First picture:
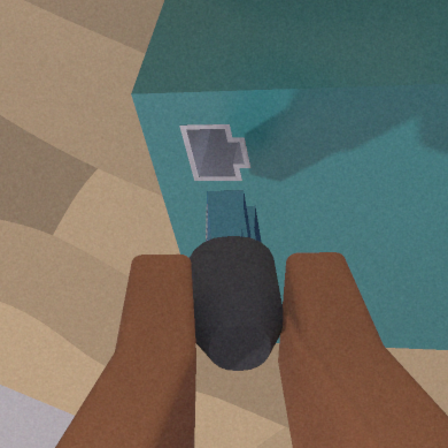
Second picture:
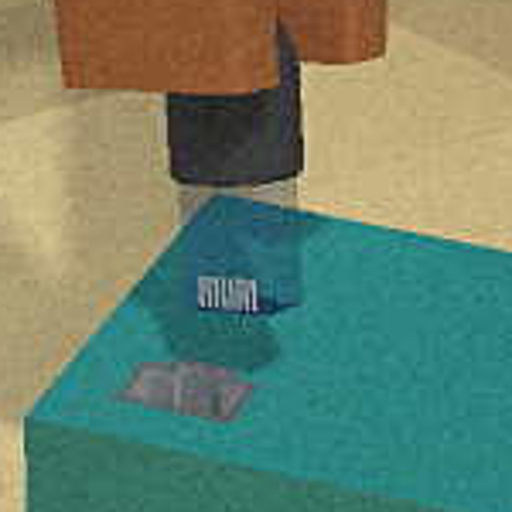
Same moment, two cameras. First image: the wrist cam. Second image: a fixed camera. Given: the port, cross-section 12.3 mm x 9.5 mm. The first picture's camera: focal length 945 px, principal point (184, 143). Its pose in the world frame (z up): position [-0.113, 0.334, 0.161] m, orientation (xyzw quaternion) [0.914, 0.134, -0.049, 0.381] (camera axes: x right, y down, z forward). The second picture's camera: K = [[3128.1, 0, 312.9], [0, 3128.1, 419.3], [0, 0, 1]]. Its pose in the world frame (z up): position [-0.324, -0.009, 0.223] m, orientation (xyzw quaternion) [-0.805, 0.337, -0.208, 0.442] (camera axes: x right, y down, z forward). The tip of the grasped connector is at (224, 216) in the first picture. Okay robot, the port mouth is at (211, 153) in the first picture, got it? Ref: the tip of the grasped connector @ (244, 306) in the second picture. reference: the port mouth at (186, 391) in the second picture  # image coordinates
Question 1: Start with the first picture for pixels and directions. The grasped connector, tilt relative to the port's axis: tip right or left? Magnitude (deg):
left, 10.7°

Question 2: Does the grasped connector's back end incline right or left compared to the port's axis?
right

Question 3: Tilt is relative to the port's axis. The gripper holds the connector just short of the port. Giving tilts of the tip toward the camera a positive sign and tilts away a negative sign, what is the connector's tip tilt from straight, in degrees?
-15.0°

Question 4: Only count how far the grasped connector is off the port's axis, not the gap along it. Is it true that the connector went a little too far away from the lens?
Yes

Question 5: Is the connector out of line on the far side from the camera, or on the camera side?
On the far side from the camera, 4.2 mm.

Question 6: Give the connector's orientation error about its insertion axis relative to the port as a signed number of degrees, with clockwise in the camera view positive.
11.2°

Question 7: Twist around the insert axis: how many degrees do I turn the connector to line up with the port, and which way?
11.2°, counterclockwise
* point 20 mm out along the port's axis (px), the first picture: (191, 233)
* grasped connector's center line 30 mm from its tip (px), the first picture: (237, 329)
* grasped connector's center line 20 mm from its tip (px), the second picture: (235, 132)
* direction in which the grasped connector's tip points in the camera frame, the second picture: [0.05, 0.97, 0.24]
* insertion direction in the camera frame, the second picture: [-0.04, 0.85, 0.52]
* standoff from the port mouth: 10.8 mm
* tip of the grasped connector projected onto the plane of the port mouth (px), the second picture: (242, 388)
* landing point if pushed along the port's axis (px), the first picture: (233, 174)
